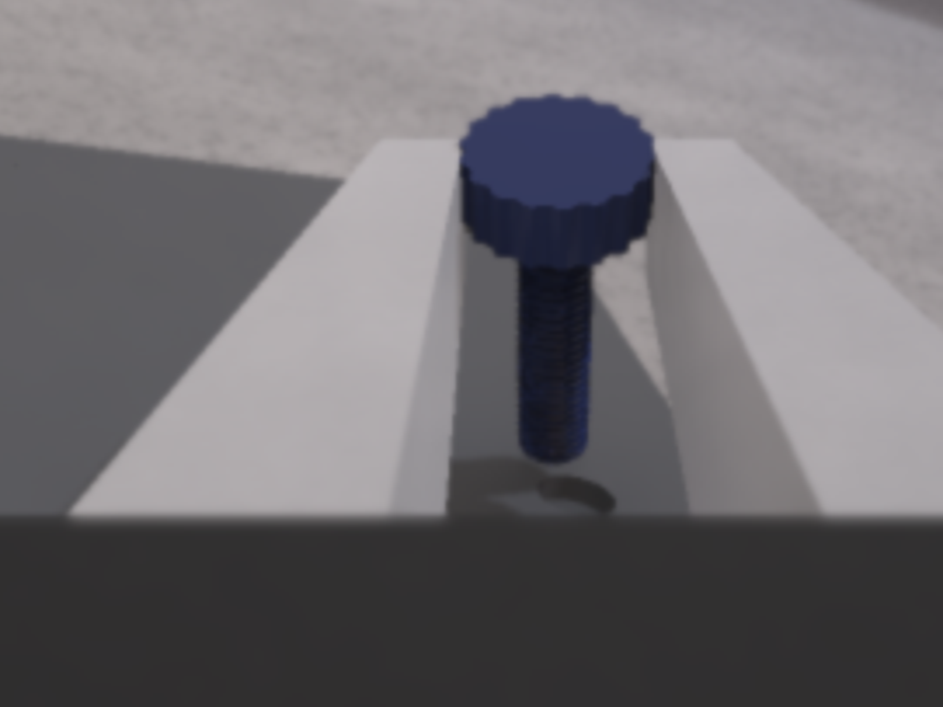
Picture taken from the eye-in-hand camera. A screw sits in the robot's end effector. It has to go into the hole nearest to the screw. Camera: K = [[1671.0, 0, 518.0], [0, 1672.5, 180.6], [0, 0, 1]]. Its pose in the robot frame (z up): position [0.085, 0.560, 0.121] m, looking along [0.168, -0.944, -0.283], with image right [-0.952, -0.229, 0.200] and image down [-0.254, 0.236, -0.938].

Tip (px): [552, 440]
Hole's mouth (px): [576, 495]
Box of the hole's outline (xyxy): [537, 475, 616, 516]
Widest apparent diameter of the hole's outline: 81 px
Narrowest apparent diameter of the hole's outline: 36 px
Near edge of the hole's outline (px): [573, 513]
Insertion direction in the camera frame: [-0.20, 0.94, 0.28]
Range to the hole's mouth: 13.9 cm
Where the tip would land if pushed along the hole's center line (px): [545, 474]
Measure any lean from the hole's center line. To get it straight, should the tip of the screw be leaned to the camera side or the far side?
Lean it 21° to the camera side.
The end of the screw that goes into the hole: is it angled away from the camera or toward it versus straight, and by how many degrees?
Away from the camera, 21°
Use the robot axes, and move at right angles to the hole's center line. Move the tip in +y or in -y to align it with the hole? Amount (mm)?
2 mm +y
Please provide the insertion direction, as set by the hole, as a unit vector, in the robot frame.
[0.00, 0.00, -1.00]
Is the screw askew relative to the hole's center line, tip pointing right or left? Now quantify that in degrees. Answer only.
8° right
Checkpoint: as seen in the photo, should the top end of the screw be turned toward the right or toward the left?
right
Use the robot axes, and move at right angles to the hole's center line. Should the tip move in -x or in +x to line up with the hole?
-x
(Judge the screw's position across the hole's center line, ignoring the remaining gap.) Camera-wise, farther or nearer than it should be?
Farther
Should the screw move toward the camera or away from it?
toward
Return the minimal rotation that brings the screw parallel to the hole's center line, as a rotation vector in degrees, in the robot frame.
[22, -6, 0]
